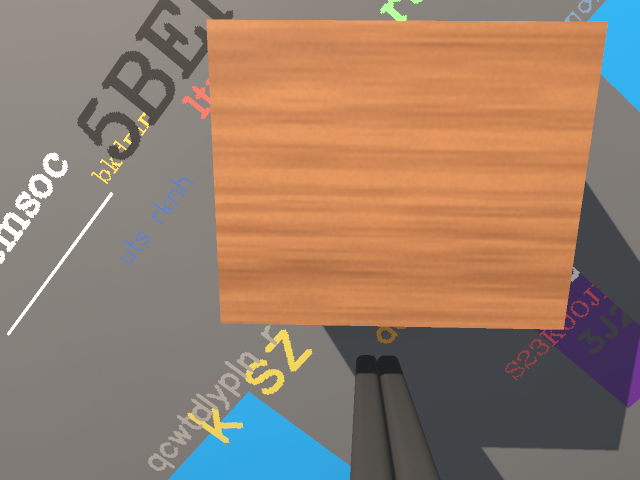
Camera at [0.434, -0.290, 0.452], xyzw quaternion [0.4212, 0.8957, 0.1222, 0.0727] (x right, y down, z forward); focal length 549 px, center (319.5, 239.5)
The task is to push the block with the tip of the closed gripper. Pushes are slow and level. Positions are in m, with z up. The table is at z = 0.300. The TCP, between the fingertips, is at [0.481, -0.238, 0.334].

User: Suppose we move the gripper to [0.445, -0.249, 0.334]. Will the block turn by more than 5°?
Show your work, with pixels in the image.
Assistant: The push goes from [376, 380] to [446, 241].
In the image, it goes mostly up.
The center of mass is at [382, 159].
The push's line passes right of the center of mass.
Pushing up, right of the center of mass, turns it counterclockwise.
Answer: Yes

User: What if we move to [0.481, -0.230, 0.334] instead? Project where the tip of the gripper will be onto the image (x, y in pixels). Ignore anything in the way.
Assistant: [402, 400]

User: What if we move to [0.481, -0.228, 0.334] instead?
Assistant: [406, 403]

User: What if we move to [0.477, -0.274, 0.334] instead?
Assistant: [266, 277]

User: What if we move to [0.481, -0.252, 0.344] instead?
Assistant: [329, 365]

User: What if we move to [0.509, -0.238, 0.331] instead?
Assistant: [302, 449]
